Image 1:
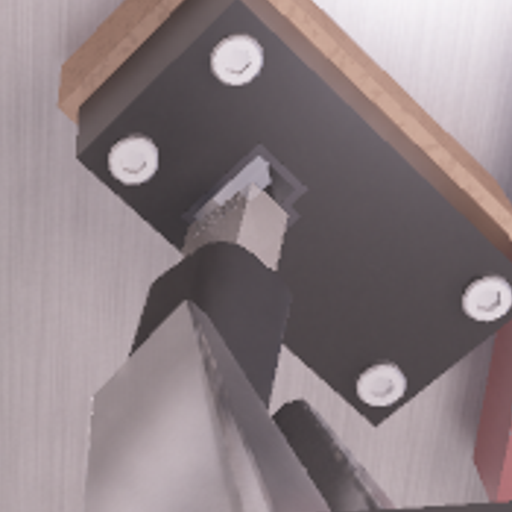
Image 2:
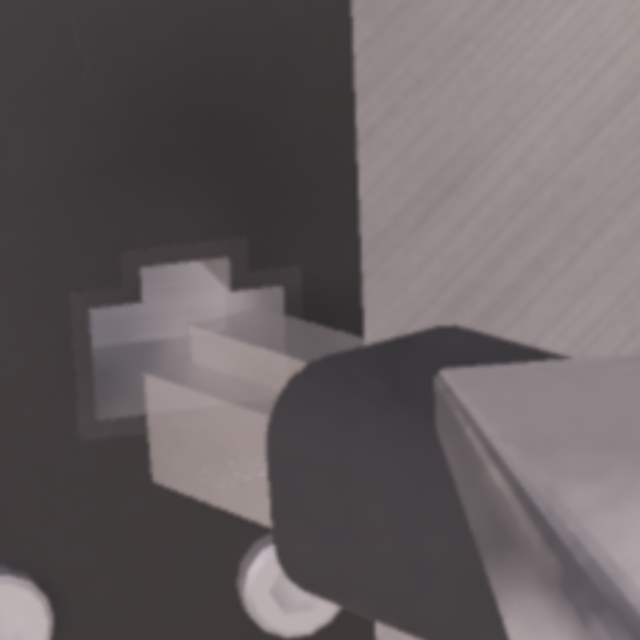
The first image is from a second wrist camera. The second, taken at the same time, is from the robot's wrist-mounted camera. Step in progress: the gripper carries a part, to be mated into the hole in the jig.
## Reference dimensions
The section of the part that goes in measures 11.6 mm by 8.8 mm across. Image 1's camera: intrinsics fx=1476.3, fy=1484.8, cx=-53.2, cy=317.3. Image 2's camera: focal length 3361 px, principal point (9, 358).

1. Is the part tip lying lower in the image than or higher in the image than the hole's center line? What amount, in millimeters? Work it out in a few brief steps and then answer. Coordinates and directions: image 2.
Leading end at (227, 404), hole at (189, 353)
Gap along the axis ≈ 6.8 mm
Pushed straight in, it lands at (199, 372)
Its miss has a component of 19.7 px down in the image
Scale that way ≈ 15.71 px/mm
Offset = 19.7 / 15.71 = 1.3 mm
=> Lower, 1.3 mm
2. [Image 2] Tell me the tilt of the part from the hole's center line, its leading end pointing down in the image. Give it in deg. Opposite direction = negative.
3
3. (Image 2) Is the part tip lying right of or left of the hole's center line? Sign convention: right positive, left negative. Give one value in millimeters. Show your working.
Leading end at (227, 404), hole at (189, 353)
Gap along the axis ≈ 6.8 mm
Pushed straight in, it lands at (199, 372)
Its miss has a component of 9.8 px right
Scale that way ≈ 15.93 px/mm
Offset = 9.8 / 15.93 = 0.6 mm
=> 0.6
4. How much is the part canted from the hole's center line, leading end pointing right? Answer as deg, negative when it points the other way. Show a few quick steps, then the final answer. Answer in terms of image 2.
Leading end at (227, 404)
10 mm back along its center line: (328, 439)
If it were straight, that would be at (272, 455)
The difference has a component of 58.7 px right
At about 17.09 px/mm, that's 58.7 / 17.09 = 3.4 mm
Its back end leans asin(3.4 / 10) = 20° that way, so its leading end points left
=> -20
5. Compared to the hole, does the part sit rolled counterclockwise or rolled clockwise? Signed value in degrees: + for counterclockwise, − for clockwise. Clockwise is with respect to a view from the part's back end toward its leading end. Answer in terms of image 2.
1
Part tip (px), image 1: (238, 218)
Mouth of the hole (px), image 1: (244, 202)
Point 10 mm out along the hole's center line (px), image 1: (250, 231)
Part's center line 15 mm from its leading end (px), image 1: (219, 293)
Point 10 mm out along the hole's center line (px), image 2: (231, 400)
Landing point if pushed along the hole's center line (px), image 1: (234, 199)
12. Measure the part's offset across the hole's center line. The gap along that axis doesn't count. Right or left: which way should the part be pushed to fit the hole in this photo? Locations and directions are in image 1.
It should be pushed to the right.
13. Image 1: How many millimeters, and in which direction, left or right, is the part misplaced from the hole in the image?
1.1 mm, left
